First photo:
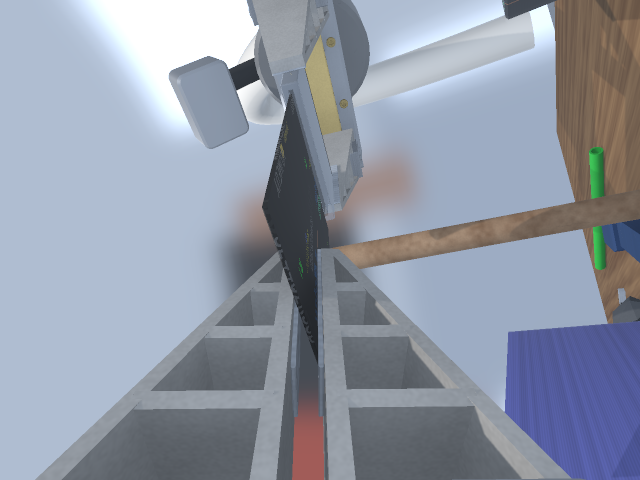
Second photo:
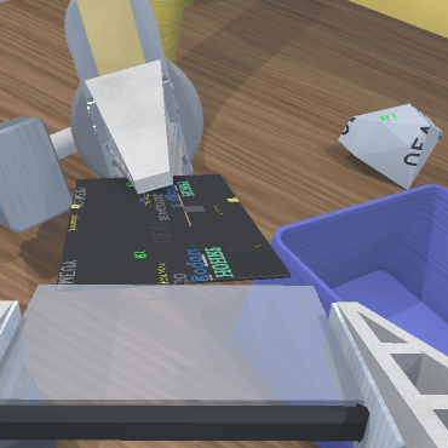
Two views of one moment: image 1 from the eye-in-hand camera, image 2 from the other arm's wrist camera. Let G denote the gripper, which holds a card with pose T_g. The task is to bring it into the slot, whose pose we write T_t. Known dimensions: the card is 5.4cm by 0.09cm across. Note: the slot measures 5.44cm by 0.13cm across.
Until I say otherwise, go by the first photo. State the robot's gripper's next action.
Tilt the card's tail end 8° further from the camera, pivoting on its leading end. Then guide it straight in.
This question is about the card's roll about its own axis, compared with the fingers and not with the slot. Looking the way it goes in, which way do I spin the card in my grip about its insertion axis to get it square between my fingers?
Clockwise
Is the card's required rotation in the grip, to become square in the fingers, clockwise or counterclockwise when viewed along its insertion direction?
Clockwise
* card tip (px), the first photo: [310, 167]
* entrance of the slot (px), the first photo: [310, 160]
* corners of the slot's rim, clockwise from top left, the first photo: [289, 94], [293, 93], [327, 214], [324, 214]
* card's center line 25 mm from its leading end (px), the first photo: [309, 195]
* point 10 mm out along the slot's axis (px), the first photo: [310, 173]
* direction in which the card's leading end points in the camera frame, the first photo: [-0.01, -0.51, 0.86]
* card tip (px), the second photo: [176, 283]
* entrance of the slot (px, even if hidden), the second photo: [176, 296]
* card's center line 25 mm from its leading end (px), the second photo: [165, 240]
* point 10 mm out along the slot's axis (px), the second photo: [176, 274]
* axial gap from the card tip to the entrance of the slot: 6 mm
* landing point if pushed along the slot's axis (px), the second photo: [176, 296]
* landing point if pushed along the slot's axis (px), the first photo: [310, 160]
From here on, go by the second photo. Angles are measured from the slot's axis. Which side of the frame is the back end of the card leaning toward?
Left
